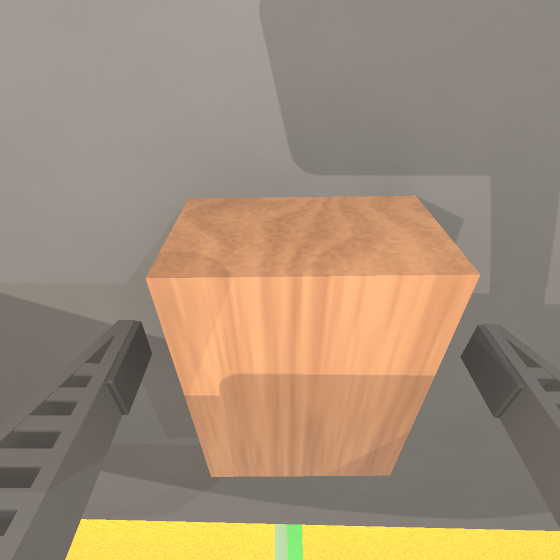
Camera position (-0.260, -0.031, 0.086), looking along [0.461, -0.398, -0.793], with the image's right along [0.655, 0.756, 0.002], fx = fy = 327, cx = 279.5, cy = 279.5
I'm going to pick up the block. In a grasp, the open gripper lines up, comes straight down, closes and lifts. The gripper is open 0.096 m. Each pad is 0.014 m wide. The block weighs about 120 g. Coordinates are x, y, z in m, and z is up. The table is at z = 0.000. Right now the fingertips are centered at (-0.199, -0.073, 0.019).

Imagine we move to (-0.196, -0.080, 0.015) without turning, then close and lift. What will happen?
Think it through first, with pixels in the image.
Open fingertips: (146, 343) and (444, 346)
Their height above the table: 0.015 m
Way in: clear.
The fingers overlap it by 0.022 m from their tips.
Width at the pads: 0.062 m
Once gripped, the pads press on it head-on.
Weight: about 120 g
Center of mass: (301, 353), 0.001 m horizontally from the middle of where it's gripped
The pads can hold that.
Answer: It's held firmly, and lifts cleanly.

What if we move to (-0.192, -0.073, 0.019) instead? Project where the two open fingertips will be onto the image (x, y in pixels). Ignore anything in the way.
(167, 349) and (477, 353)

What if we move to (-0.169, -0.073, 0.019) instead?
(221, 382) and (501, 385)
